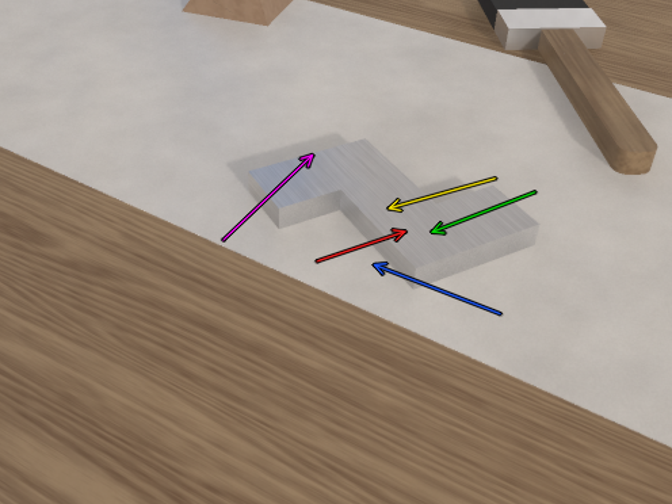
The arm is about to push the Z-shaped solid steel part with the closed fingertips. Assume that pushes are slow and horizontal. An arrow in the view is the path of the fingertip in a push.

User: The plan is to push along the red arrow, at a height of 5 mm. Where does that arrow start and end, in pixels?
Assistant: From (317, 261) to (404, 231)

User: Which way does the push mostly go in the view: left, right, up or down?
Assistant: right

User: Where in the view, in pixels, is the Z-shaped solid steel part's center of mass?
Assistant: (386, 207)

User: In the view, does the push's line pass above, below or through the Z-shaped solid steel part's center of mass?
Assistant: Below it

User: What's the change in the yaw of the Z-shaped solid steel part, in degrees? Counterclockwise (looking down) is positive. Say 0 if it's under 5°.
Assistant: 22
